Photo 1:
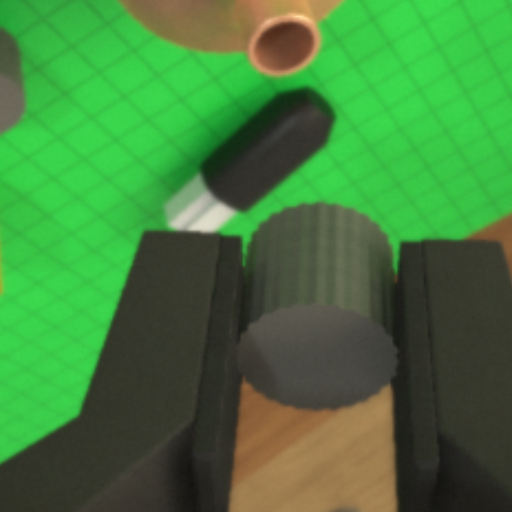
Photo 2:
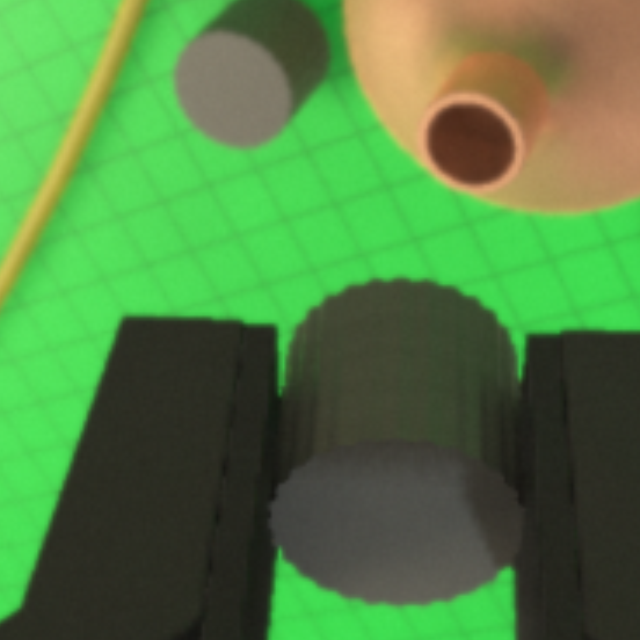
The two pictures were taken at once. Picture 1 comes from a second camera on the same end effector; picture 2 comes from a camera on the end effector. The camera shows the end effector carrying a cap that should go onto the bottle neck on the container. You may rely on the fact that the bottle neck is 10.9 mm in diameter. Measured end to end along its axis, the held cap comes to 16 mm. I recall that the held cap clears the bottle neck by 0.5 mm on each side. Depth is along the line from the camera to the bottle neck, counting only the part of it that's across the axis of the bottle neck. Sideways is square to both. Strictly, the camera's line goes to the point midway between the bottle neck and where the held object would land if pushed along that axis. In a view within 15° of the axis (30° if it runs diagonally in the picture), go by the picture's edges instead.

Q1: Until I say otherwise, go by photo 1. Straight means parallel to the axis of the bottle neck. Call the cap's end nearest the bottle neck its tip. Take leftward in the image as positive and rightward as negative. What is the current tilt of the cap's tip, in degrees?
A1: -14°
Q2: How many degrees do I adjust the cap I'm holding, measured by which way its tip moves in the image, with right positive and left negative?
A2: -14°
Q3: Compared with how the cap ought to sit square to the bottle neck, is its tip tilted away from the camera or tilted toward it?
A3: Away from the camera
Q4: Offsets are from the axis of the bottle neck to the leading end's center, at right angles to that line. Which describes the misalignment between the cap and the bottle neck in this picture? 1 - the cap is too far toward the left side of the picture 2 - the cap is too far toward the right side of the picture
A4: 1
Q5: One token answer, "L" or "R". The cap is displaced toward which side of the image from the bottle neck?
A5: L
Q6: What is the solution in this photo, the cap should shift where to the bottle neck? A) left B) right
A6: B
